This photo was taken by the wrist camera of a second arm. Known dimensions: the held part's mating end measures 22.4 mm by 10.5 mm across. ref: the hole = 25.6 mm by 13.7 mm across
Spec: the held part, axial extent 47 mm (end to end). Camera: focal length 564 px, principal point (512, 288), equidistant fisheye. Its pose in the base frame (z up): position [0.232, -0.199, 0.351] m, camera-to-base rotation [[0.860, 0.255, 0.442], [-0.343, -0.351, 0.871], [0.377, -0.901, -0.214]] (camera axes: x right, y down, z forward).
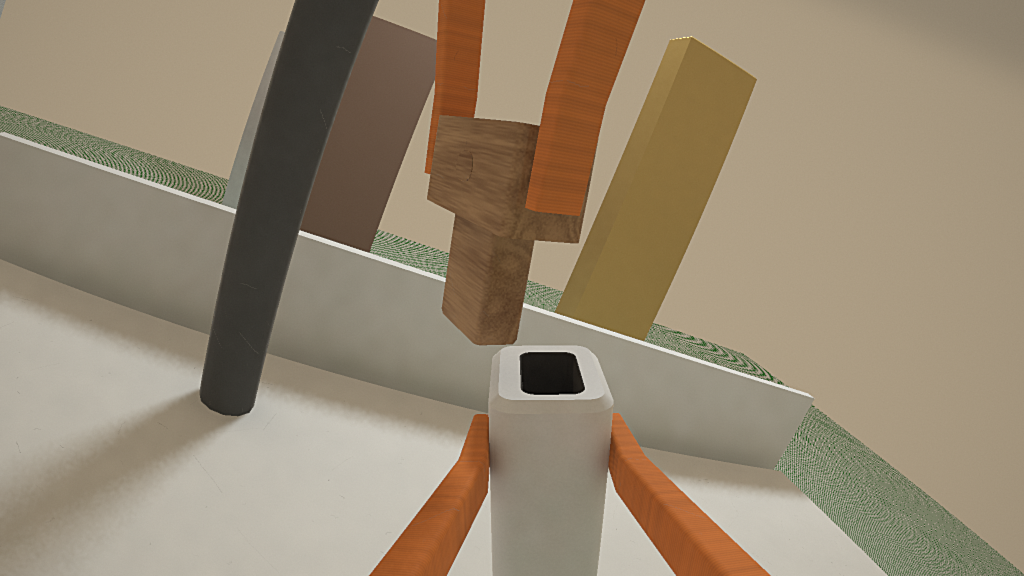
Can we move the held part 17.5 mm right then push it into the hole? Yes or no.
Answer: No. Swing the held part's back end 9.5° left, pivoting on its tip. Roll it 27.4° clockwise, as seen from its back end. Then make that move, and guide it straight in.
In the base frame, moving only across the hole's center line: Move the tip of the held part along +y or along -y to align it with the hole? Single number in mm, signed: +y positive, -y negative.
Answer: -6.1
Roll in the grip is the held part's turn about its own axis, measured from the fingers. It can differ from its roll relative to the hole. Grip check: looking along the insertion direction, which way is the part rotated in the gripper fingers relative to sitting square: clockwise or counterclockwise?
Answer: Clockwise
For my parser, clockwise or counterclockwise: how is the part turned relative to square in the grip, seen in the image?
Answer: clockwise
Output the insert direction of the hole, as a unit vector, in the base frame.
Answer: [0.36, -0.12, -0.93]
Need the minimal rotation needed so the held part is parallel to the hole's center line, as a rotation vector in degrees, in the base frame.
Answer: [-4, -9, 0]
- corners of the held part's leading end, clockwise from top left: (441, 311), (477, 312), (516, 344), (475, 345)
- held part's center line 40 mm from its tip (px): (504, 156)
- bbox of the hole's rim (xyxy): [521, 352, 584, 394]
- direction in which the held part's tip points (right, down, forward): [-0.17, 0.95, 0.25]
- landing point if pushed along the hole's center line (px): (477, 371)
